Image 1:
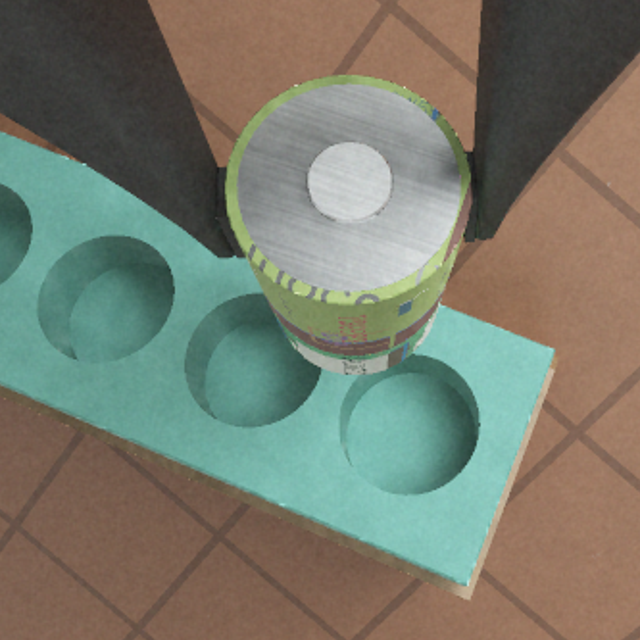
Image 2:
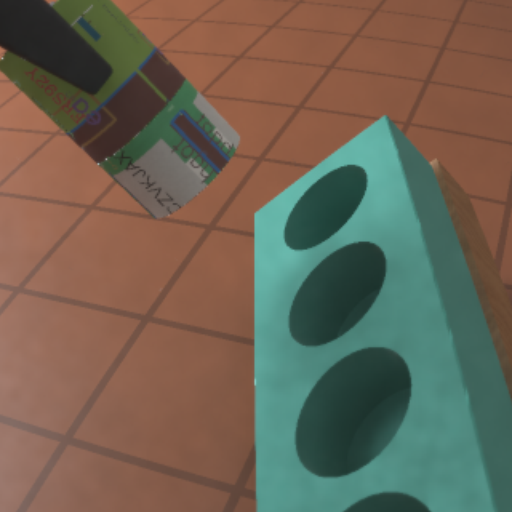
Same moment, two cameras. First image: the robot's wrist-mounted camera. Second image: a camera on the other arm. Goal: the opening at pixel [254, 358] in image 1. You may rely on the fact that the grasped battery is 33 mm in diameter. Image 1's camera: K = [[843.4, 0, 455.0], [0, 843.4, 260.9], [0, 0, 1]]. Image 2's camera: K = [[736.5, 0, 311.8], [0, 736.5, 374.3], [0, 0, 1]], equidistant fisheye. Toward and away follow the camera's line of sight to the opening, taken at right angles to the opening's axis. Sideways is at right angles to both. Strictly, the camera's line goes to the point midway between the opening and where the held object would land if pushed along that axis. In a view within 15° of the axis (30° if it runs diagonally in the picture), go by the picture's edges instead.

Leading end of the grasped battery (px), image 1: (357, 294)
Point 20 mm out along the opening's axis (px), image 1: (236, 335)
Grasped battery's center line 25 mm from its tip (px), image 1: (354, 259)
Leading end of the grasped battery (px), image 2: (195, 175)
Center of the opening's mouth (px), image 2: (335, 292)
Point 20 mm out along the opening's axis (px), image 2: (286, 249)
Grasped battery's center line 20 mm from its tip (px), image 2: (146, 125)
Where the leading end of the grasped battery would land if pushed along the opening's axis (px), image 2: (294, 260)
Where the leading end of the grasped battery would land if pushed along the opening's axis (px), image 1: (371, 348)
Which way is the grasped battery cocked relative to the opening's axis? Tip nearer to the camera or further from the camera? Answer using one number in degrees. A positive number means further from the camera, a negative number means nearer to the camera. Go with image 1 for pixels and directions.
6
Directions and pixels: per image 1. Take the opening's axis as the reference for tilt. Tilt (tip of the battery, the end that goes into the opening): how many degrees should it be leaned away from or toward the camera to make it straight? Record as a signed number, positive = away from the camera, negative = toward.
-6°
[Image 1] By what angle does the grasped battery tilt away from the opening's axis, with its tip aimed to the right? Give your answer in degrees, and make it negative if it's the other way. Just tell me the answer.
-1
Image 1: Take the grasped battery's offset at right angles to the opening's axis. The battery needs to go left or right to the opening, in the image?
Left
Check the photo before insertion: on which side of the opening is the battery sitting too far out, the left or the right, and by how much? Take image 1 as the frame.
The right, 26.4 mm
